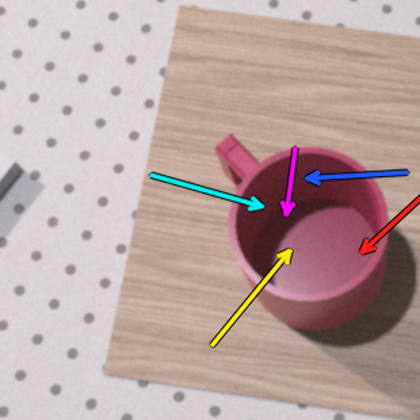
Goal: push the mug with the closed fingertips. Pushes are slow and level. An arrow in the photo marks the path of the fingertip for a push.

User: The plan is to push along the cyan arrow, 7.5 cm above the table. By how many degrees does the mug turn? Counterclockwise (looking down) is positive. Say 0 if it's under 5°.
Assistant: 0
